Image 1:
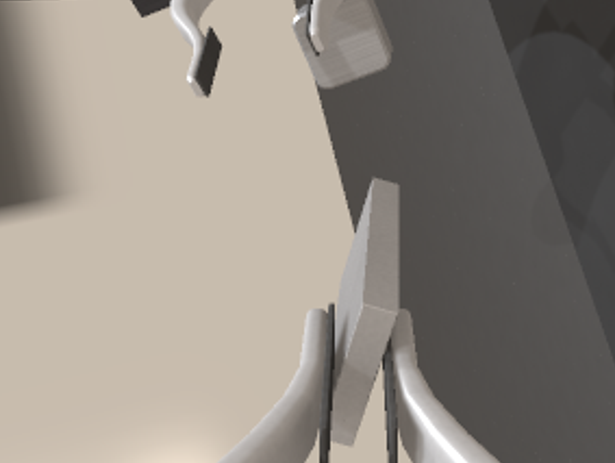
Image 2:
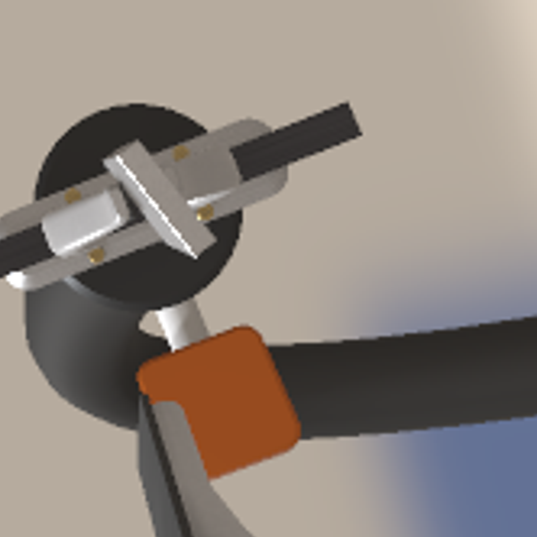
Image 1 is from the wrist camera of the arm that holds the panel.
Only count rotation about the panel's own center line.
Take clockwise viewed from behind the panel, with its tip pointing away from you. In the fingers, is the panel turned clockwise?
yes
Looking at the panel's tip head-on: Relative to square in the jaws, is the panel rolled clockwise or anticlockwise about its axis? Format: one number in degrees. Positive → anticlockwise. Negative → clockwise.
16
